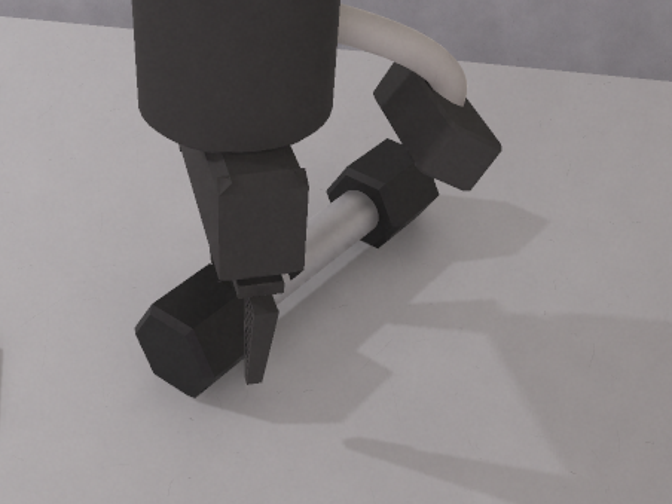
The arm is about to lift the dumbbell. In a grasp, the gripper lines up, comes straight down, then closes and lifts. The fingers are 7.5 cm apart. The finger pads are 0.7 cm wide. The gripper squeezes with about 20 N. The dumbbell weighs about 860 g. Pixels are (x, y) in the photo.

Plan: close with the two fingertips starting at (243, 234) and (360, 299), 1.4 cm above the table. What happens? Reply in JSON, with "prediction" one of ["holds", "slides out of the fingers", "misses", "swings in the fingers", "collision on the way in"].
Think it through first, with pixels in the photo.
Way in: clear.
The fingers overlap it by 1.9 cm from their tips.
Width at the pads: 2.3 cm
Once gripped, the pads press on it head-on.
Weight: about 860 g
Center of mass: (300, 255), 0.0 cm horizontally from the middle of where it's gripped
The pads can hold that.
Answer: {"prediction": "holds"}
